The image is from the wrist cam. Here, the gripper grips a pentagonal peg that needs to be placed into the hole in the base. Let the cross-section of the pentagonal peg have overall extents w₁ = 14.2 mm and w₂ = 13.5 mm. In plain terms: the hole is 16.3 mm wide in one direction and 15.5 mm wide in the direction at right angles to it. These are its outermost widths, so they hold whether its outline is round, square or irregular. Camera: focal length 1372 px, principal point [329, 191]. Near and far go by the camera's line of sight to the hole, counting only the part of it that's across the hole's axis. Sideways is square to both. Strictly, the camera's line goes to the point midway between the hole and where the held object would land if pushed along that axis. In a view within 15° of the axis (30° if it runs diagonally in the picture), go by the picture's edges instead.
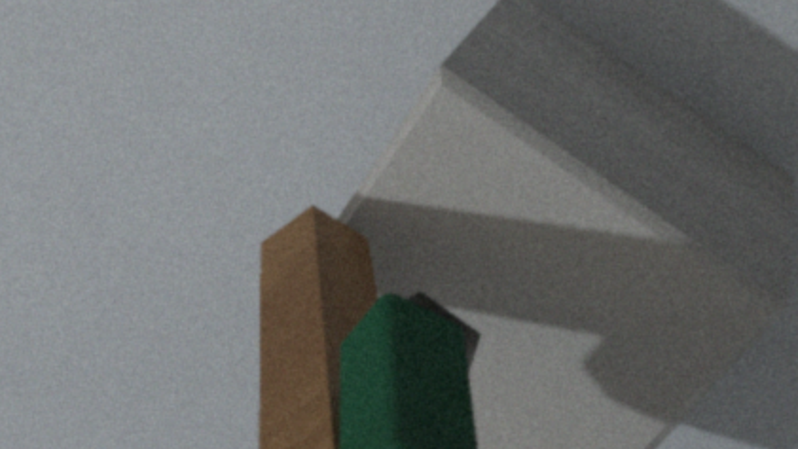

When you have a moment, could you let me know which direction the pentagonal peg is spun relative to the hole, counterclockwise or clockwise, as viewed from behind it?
Clockwise
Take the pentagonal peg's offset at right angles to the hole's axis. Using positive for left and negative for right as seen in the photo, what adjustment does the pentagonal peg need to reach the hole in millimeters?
-18.9 mm
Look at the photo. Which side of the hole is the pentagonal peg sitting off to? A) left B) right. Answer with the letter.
A
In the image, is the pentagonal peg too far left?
Yes
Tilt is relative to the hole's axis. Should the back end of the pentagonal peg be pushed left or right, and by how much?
Left, 18°
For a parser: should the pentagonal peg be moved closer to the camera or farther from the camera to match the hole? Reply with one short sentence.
It should be moved farther from the camera.
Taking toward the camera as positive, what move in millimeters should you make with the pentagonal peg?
-5.0 mm
